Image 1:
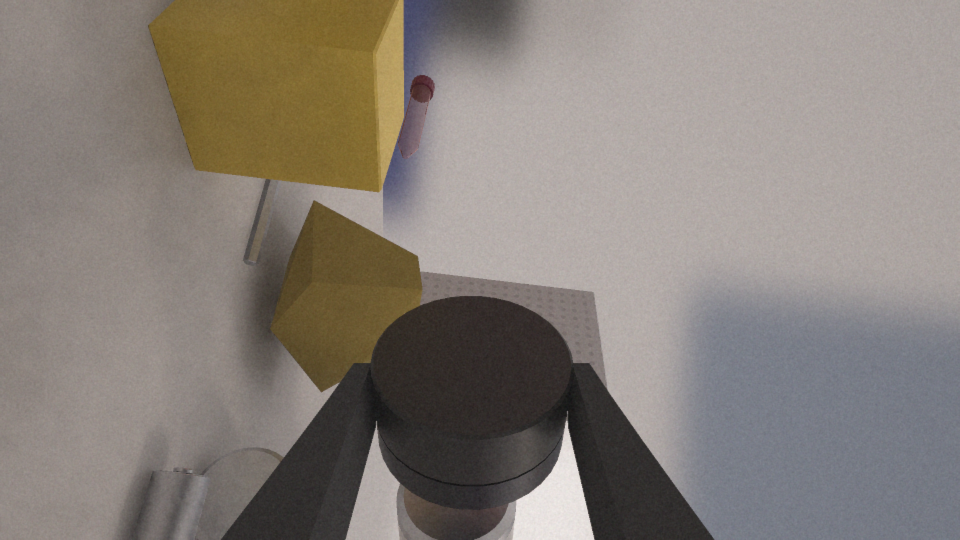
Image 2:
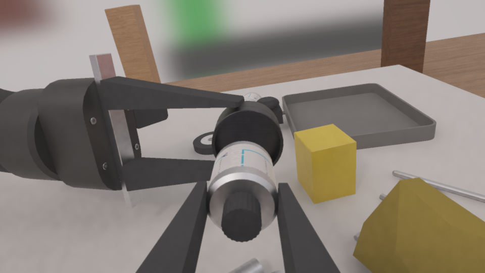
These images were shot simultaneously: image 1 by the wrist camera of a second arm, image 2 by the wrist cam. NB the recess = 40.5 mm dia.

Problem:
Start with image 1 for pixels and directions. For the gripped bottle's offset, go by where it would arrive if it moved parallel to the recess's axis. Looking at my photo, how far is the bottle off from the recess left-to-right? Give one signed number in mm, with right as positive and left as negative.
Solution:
-3 mm
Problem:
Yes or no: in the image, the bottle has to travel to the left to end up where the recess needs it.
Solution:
No
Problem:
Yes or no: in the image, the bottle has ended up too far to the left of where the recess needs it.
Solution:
Yes
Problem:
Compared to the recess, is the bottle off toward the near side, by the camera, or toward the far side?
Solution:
Toward the near side, 2 mm.
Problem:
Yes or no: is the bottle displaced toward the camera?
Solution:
Yes
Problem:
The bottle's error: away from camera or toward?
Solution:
Toward the camera.
